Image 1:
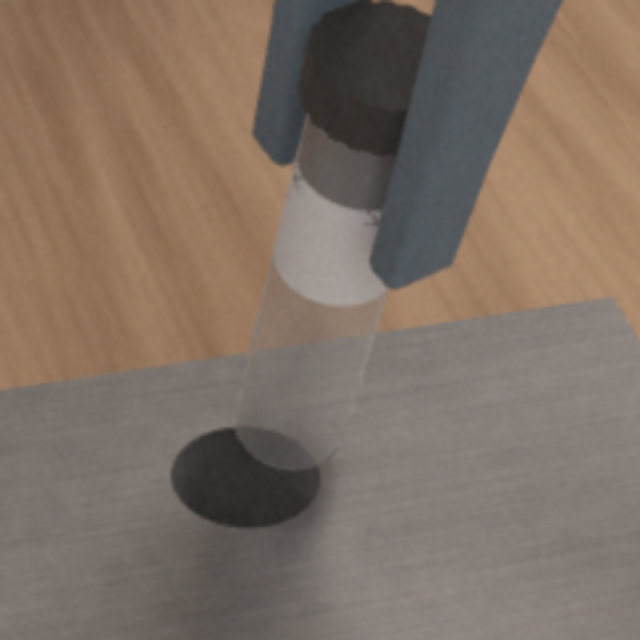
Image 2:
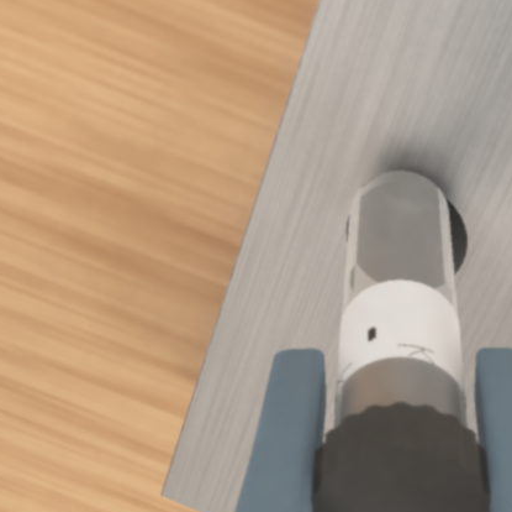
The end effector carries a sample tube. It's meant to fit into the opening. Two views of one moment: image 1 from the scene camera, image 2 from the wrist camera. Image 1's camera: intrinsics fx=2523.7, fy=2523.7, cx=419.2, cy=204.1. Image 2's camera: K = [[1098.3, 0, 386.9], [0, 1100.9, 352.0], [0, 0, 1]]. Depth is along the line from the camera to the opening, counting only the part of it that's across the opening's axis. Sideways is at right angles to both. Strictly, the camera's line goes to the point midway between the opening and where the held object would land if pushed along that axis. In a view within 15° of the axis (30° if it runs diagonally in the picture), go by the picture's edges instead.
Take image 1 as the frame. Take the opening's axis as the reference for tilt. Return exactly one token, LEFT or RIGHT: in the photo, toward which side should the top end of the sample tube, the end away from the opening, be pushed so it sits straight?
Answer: LEFT

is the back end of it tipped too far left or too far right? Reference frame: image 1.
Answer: right

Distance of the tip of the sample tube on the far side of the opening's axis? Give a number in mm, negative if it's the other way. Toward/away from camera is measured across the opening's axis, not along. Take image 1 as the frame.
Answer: 3.5

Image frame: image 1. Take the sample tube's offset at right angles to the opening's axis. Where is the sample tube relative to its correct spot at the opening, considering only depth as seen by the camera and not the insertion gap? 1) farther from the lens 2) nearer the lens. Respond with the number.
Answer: 1

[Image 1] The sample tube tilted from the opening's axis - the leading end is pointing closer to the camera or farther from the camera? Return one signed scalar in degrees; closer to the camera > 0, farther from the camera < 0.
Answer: -9

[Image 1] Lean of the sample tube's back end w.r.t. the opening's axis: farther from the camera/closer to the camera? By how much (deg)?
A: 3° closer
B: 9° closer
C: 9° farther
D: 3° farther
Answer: B
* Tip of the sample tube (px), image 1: (287, 429)
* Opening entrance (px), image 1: (245, 476)
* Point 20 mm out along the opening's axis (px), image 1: (254, 326)
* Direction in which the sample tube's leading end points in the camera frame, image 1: [-0.21, 0.69, 0.70]
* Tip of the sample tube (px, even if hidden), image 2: (399, 212)
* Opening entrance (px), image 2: (406, 238)
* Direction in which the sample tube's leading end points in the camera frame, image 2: [0.01, -0.56, 0.83]
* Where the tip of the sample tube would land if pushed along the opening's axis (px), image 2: (405, 199)
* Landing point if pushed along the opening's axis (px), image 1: (285, 455)

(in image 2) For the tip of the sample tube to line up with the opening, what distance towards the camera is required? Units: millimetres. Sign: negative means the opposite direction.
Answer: -4.9

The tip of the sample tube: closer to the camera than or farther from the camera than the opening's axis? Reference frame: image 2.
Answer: Closer

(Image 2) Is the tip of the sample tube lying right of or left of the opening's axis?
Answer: Left

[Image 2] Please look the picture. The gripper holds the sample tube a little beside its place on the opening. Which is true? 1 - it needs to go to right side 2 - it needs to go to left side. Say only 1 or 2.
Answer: 1
